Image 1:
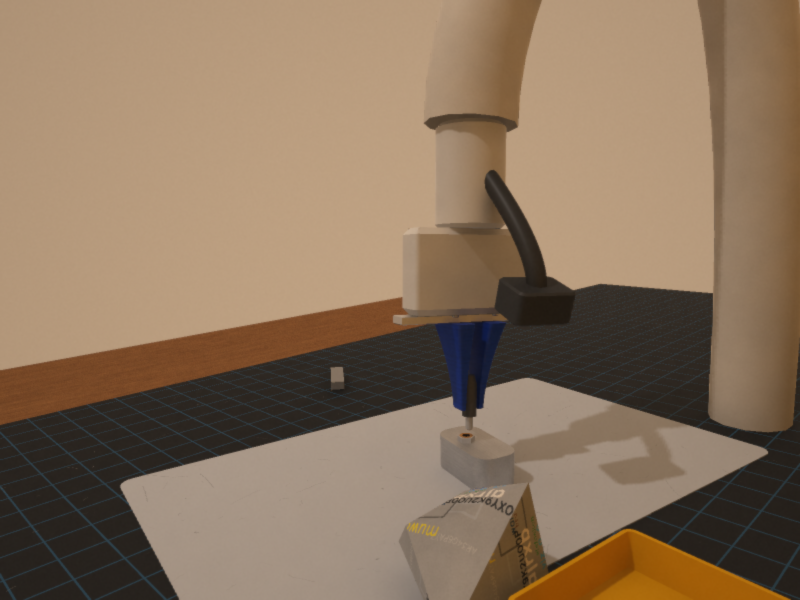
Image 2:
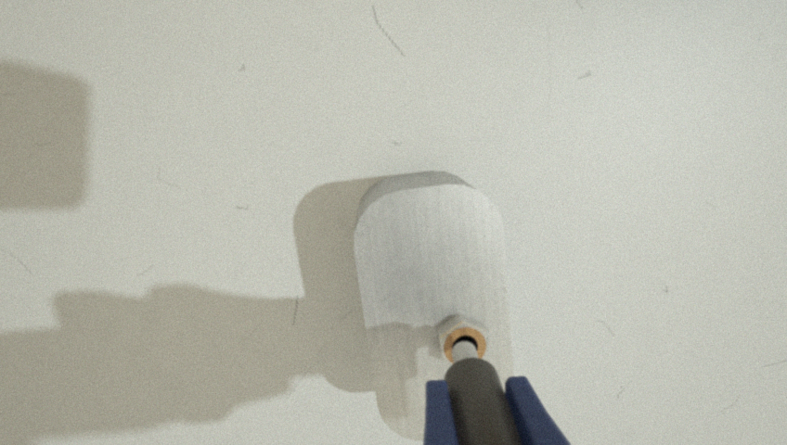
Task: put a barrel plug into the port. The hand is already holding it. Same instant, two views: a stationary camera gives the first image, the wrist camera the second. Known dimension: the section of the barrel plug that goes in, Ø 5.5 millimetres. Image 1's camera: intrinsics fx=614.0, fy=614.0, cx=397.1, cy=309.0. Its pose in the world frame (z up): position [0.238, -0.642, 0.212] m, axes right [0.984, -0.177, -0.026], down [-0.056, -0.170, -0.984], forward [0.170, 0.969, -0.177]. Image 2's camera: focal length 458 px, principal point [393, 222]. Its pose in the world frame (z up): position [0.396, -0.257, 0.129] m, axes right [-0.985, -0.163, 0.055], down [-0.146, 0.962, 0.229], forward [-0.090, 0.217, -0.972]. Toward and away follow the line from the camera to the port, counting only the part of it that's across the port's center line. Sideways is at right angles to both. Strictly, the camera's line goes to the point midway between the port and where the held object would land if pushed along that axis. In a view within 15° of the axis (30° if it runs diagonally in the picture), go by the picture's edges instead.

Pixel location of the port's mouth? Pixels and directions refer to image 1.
[466, 435]
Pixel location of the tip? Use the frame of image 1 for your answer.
[469, 429]
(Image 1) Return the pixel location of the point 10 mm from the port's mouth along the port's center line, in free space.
[466, 423]
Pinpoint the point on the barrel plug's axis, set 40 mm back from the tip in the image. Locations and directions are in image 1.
[469, 378]
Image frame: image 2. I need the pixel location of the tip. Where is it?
[463, 350]
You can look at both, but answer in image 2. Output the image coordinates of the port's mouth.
[464, 347]
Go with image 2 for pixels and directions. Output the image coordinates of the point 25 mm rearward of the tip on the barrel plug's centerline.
[484, 432]
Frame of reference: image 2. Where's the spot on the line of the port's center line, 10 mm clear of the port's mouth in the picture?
[474, 369]
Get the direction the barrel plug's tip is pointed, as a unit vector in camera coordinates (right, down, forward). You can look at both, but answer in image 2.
[0.00, -0.31, 0.95]
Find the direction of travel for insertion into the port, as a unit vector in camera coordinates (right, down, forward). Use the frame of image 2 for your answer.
[-0.05, -0.23, 0.97]
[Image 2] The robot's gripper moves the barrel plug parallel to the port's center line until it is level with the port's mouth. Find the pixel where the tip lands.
[458, 339]
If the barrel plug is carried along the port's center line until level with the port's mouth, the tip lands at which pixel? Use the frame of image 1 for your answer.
[469, 435]
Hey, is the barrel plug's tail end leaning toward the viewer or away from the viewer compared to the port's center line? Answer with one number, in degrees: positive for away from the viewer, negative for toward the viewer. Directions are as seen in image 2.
3
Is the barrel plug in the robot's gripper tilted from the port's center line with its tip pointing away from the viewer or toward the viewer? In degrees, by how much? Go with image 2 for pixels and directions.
toward, 3°
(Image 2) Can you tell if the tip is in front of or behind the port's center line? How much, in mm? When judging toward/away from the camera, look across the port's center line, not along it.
in front, 2.5 mm
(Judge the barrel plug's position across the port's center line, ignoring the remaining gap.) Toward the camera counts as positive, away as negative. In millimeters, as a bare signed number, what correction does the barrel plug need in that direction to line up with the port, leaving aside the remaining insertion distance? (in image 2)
-2.5
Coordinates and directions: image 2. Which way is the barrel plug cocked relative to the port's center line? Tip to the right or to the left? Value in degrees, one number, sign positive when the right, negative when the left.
5
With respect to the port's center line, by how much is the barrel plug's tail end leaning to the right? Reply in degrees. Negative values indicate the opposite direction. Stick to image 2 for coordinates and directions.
-5
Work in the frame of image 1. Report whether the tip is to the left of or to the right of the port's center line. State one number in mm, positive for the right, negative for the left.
2.3
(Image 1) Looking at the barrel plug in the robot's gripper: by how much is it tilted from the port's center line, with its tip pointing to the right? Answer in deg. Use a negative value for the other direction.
-1
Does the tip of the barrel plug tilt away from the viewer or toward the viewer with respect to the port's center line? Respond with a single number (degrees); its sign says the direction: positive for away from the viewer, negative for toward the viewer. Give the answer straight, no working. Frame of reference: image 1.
-6
